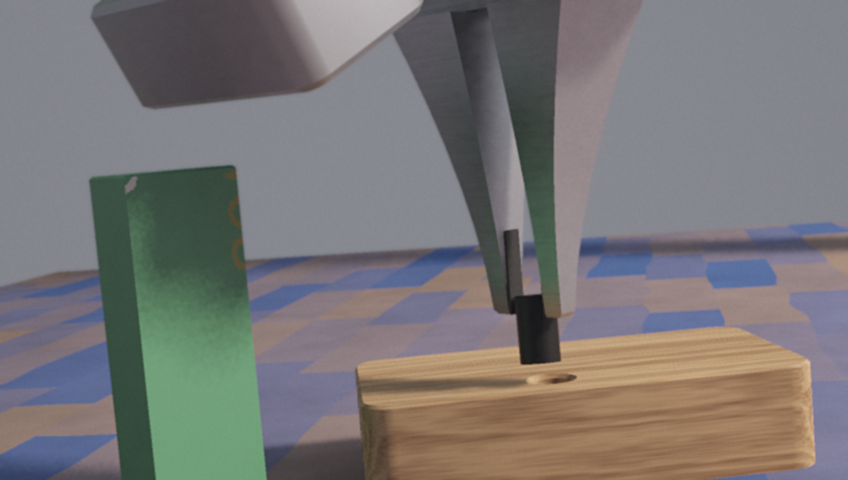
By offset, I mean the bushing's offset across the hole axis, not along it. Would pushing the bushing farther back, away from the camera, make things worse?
No
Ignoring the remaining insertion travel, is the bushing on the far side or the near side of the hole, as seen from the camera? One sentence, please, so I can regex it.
It is on the near side.
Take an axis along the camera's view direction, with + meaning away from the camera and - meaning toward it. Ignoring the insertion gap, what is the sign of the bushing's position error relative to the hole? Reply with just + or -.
-
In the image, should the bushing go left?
No
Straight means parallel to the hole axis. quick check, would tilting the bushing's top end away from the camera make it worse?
yes
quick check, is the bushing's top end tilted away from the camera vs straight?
yes
